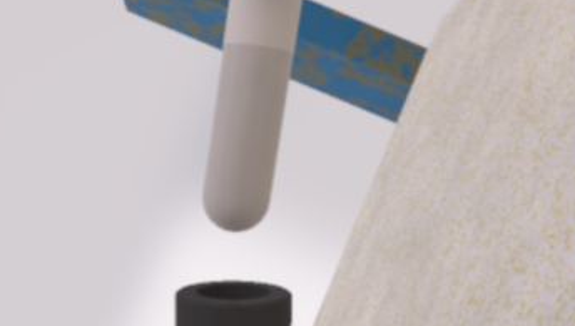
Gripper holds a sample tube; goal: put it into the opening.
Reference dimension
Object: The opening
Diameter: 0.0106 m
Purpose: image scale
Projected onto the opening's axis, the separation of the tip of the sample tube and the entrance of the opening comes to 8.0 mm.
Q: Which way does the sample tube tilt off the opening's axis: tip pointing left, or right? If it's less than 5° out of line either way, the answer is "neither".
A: left
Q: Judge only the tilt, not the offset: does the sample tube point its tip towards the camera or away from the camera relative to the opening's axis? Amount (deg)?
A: 4° towards
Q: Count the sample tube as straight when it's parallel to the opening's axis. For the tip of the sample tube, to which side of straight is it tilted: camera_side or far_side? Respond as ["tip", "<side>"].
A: ["tip", "camera_side"]
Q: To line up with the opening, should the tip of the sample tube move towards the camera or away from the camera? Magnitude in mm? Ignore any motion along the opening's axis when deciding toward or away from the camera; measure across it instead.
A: 3.1 mm towards
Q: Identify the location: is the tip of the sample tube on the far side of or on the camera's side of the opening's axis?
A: far side
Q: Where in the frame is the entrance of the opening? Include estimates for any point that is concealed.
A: [233, 291]
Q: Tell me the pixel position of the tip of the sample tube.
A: [231, 231]
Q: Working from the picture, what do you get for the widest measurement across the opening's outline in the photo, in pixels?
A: 75
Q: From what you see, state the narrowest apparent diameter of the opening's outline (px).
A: 16
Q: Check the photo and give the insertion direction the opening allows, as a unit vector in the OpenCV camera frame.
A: [0.00, 0.98, 0.19]
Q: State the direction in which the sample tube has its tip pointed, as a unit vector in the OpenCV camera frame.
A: [-0.14, 0.98, 0.13]
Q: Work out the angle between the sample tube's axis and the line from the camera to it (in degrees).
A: 85
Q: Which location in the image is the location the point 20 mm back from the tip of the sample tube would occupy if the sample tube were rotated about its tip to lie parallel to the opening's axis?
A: [231, 86]
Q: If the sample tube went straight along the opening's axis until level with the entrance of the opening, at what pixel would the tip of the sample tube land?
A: [230, 286]
